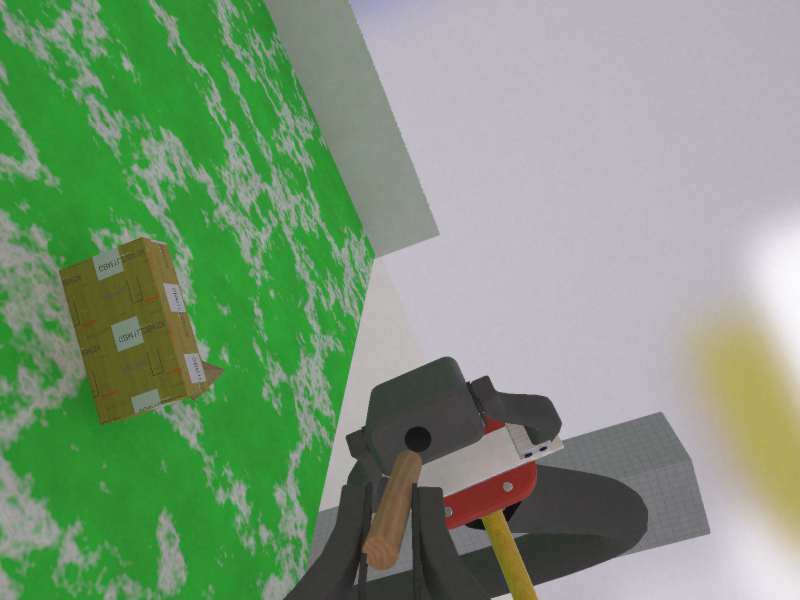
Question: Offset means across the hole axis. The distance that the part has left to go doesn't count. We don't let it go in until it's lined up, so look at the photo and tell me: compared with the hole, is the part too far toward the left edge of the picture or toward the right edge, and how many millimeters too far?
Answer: Toward the left edge, 3.4 mm

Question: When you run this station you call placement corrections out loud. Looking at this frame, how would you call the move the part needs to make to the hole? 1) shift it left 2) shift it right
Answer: 2

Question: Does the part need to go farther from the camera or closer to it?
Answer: Closer to the camera, by 3.3 mm.

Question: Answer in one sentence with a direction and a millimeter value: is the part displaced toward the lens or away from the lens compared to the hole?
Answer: It is displaced 3.3 mm away from the lens.

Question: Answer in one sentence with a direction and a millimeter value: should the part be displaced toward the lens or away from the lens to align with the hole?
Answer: It should be displaced 3.3 mm toward the lens.

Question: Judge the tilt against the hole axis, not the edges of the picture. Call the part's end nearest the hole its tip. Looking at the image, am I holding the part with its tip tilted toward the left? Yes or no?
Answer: No

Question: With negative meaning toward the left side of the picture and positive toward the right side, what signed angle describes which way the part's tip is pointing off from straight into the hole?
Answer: +8°

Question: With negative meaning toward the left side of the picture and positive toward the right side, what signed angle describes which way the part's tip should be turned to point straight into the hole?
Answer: -8°
